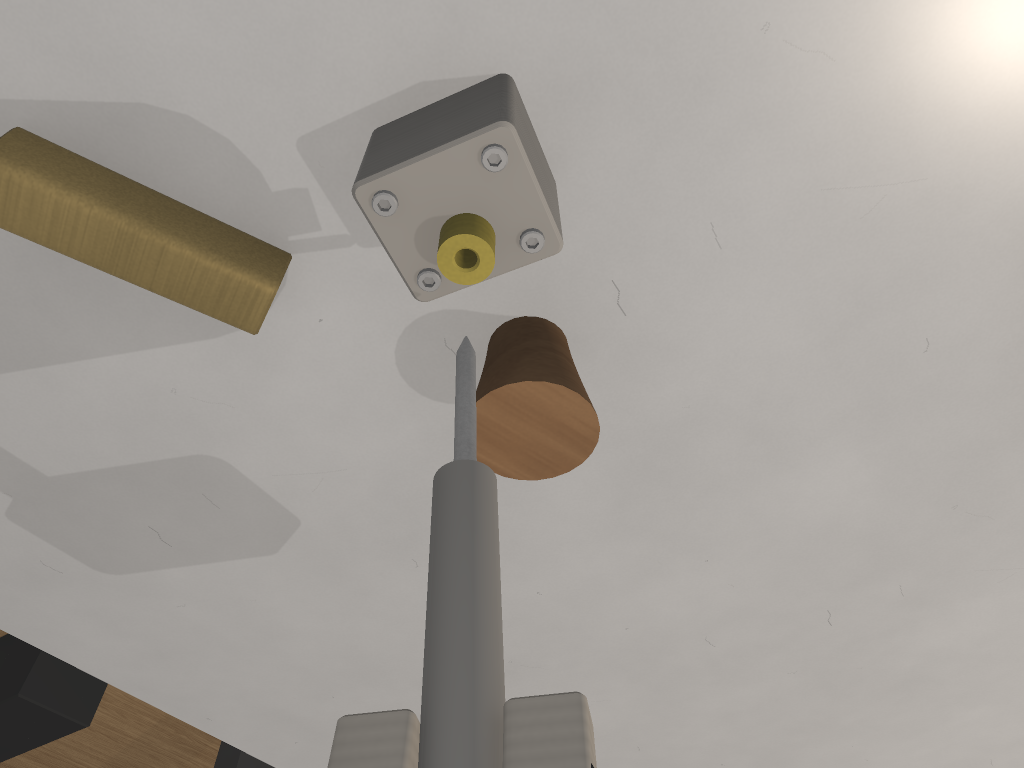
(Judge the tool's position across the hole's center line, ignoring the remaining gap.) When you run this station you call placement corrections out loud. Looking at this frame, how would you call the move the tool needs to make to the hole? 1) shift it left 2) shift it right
1

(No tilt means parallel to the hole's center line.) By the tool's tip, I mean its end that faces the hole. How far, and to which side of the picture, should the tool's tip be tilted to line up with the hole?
2° to the right

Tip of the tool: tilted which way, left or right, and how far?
2° to the left

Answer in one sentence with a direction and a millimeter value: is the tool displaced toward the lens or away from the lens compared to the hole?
It is displaced 11.6 mm away from the lens.
